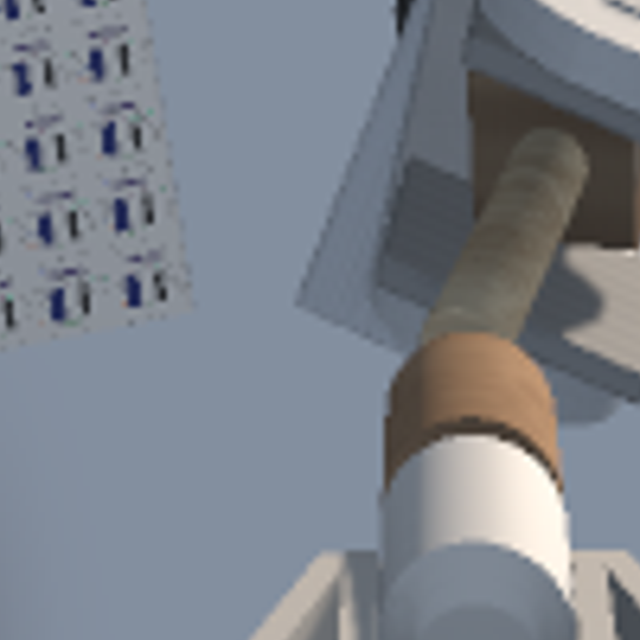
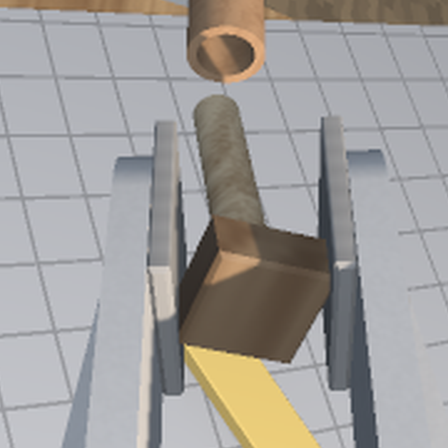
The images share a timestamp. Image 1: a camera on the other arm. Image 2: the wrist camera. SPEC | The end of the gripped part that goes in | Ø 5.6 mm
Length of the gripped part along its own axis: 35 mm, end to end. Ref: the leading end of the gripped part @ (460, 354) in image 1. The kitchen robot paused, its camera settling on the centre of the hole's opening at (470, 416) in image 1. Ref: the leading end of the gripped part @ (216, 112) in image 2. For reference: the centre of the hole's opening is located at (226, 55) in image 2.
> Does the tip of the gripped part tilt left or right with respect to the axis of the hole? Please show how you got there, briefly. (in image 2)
Tip at (216, 112)
30 mm back along its center line: (249, 279)
If it were straight, that would be at (214, 322)
The difference has a component of 34.5 px right
At about 9.82 px/mm, that's 34.5 / 9.82 = 3.5 mm
Its back end leans asin(3.5 / 30) = 7° that way, so its tip points left
Answer: Left
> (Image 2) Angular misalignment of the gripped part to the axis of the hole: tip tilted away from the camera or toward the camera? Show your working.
If it were straight, the gripped part would be seen about 47° from end-on
It's seen about 35° from end-on
Its back end leans 47 - 35 = 12° toward the camera, so its tip points away from the camera
Answer: Away
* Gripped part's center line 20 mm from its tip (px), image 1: (526, 215)
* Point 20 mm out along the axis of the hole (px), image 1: (465, 265)
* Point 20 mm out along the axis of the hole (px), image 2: (226, 177)
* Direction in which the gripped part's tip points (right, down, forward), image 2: [-0.14, -0.45, 0.88]
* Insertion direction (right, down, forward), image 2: [-0.02, -0.64, 0.77]
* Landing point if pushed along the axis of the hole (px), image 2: (216, 55)
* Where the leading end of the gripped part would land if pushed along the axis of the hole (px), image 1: (461, 434)
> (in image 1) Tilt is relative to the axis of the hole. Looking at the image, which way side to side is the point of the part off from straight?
Left
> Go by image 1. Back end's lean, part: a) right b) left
a
